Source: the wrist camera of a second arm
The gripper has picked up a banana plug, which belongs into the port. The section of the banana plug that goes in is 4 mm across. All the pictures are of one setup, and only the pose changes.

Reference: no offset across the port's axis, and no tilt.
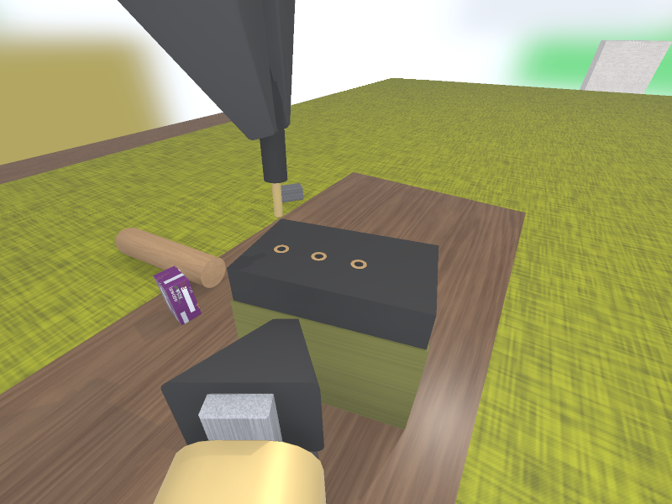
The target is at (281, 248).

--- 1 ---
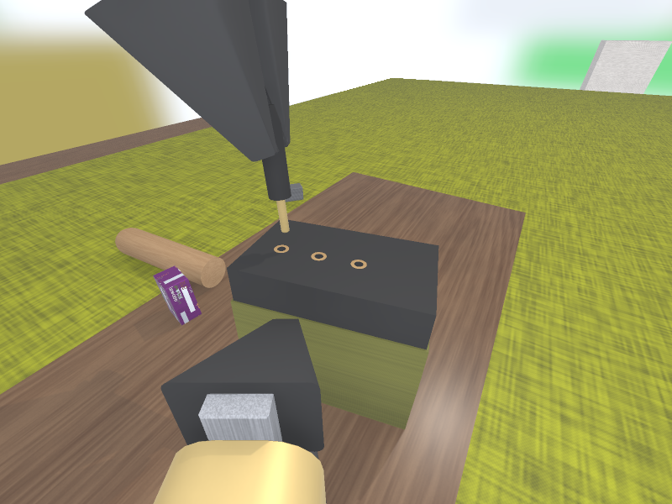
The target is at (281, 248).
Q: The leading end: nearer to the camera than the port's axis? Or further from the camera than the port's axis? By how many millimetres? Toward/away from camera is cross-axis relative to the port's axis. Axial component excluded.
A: nearer, 1.2 mm
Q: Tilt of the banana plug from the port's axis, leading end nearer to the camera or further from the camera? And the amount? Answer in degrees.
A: nearer, 2°

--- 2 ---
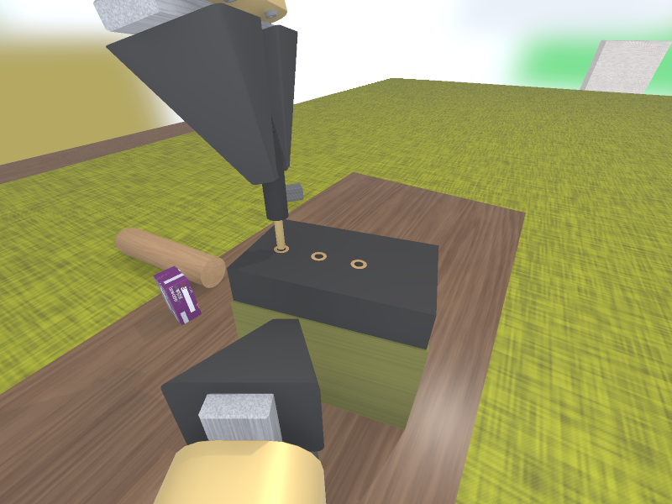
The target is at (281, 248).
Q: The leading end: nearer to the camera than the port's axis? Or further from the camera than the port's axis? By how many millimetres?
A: 0.0 mm
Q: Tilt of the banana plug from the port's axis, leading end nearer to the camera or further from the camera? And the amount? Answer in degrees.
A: nearer, 1°

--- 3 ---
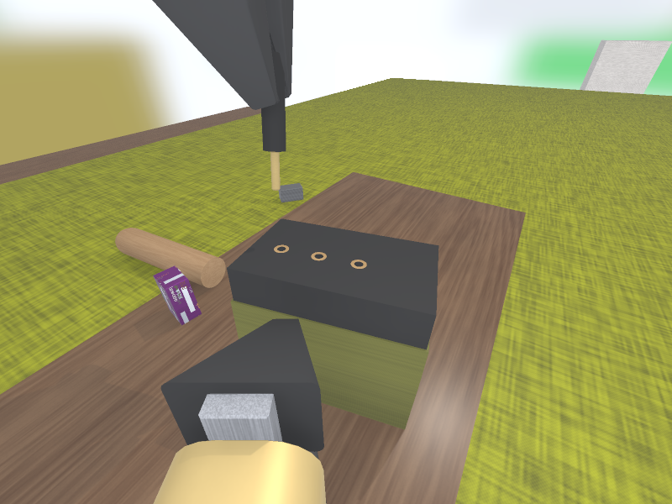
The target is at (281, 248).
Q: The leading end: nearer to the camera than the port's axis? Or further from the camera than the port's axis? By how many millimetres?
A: further, 8.3 mm
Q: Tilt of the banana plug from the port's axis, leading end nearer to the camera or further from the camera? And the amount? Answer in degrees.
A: nearer, 8°

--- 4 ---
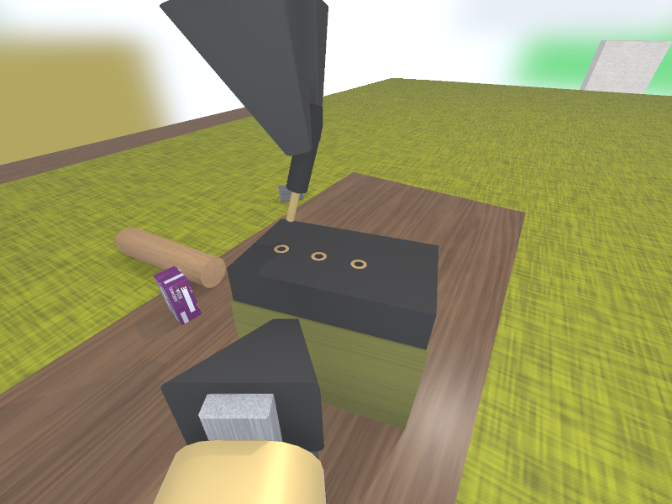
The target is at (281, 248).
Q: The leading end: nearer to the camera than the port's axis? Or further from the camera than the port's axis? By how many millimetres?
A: further, 8.4 mm
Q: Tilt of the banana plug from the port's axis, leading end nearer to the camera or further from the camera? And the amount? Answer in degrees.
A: further, 4°

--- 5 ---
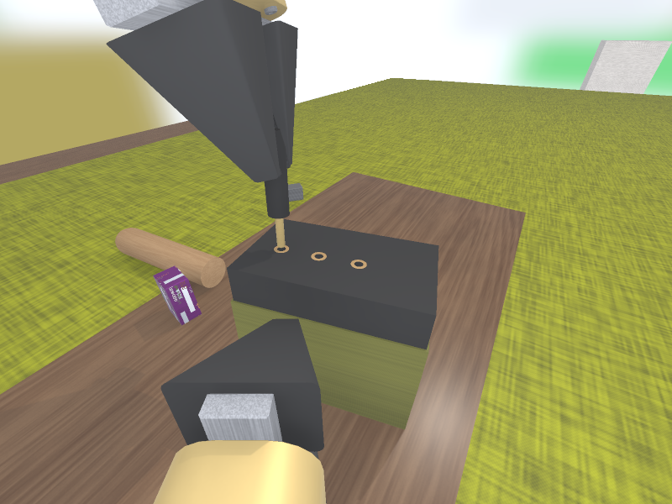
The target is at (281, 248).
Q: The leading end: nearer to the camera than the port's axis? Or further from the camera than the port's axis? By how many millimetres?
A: 0.0 mm
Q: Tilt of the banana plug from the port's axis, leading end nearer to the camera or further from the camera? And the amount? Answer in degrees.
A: 0°

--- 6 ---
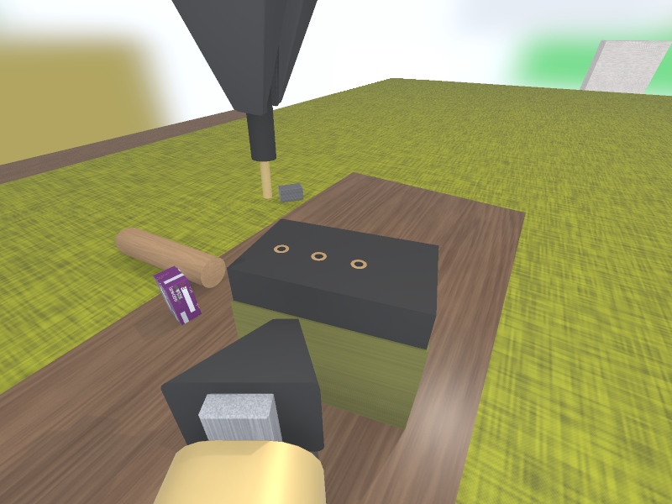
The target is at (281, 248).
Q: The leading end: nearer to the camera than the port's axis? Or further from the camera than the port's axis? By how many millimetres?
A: nearer, 0.1 mm
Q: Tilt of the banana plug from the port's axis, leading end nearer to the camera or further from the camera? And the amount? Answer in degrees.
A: further, 1°

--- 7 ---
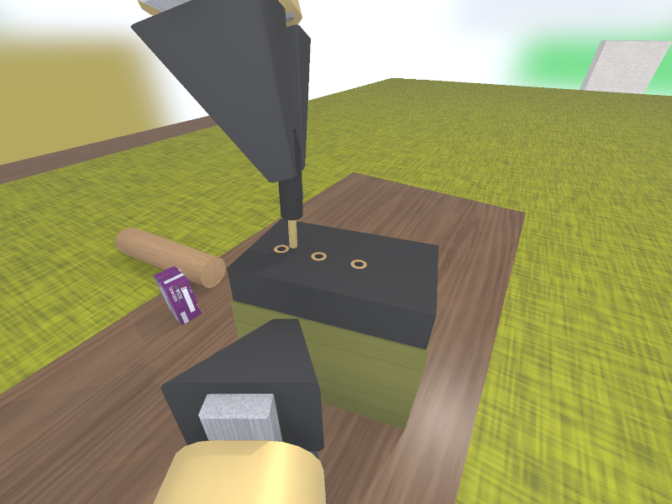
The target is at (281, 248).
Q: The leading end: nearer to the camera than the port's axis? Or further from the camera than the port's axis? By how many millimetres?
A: nearer, 2.0 mm
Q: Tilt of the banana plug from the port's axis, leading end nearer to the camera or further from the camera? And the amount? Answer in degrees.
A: further, 2°
